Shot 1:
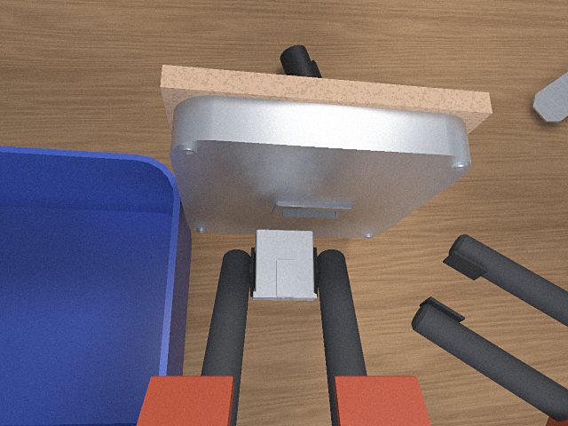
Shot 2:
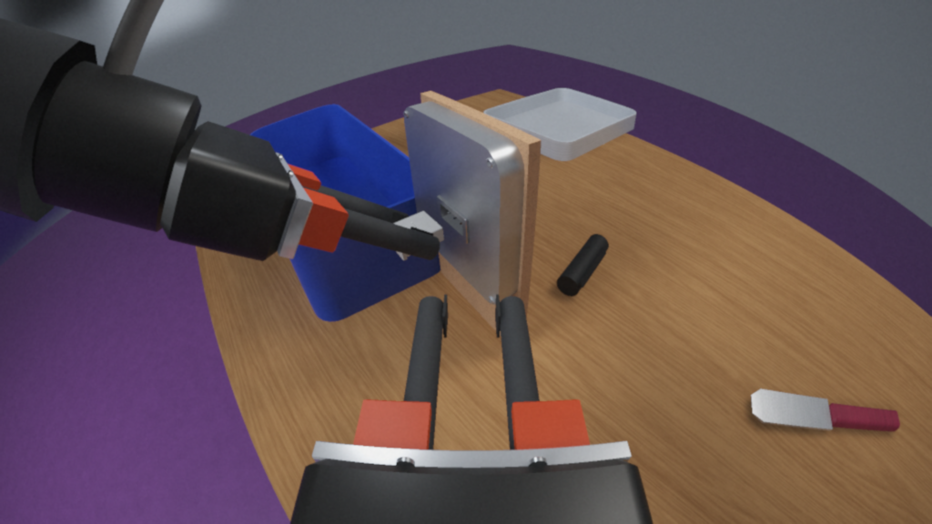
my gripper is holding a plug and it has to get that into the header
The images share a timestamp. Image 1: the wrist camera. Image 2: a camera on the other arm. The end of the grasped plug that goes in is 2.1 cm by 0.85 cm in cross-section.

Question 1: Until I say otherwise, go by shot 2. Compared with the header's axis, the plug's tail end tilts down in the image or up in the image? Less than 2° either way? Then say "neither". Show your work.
Leading end at [433, 225]
10 mm back along its center line: [417, 232]
If it were straight, that would be at [417, 232]
The difference has a component of 0.0 px down in the image
At about 1.88 px/mm, that's 0.0 / 1.88 = 0.0 mm
Its tail end leans asin(0.0 / 10) = 0° that way
Final answer: neither
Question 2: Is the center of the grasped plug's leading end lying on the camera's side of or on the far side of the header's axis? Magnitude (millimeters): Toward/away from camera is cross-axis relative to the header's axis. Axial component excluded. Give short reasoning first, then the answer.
Shot 2: leading end at [433, 225], header at [451, 219]
Shot 1: leading end at [283, 232], header at [310, 213]
Let g be the gap along the axis, d the offset away from shot 2's camera, and s the offset downward in shot 2
s ≈ -0.9 mm
In shot 2 it looks 9.9 mm out along the axis: 0.92 g + 0.4 d = 9.9
In shot 1 it looks -10.3 mm across the axis (right is positive): -0.89 d + 0.46 s = -10.3
Solving: g = 5.9 mm, d = 11.1 mm
Final answer: far side, 11.1 mm
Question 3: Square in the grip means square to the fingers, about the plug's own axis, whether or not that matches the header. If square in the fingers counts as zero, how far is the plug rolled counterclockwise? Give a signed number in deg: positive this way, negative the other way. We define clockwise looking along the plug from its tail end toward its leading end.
-6
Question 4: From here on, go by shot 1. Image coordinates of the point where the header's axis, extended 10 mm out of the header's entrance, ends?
[311, 239]
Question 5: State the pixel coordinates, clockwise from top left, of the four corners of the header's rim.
[284, 208], [342, 211], [336, 218], [280, 216]
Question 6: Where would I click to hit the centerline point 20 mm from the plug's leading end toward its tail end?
[283, 285]
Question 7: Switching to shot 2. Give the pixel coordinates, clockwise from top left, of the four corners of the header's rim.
[440, 203], [462, 222], [463, 236], [441, 217]
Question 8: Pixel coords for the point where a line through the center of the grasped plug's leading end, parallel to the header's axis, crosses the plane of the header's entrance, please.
[443, 221]
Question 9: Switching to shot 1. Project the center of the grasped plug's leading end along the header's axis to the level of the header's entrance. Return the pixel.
[283, 217]
